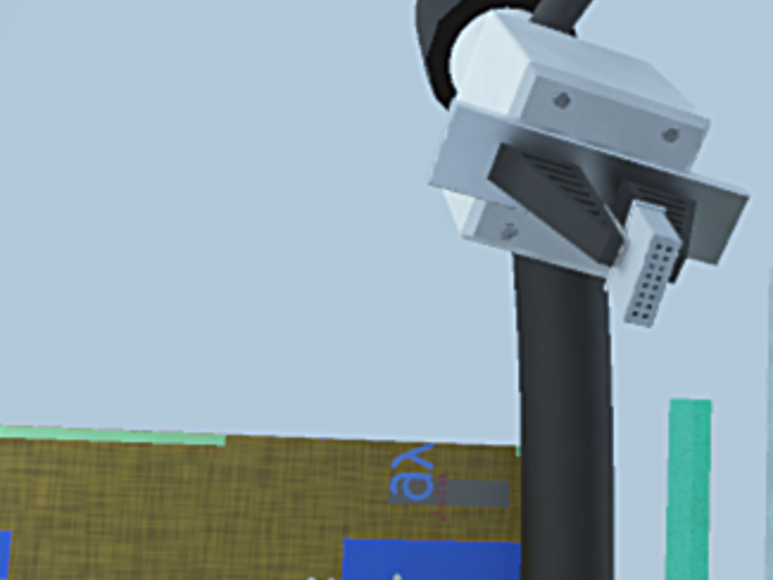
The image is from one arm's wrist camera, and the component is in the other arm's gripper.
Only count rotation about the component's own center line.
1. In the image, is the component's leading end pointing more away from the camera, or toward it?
Toward
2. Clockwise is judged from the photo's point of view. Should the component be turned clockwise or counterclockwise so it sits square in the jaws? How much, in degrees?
4° clockwise
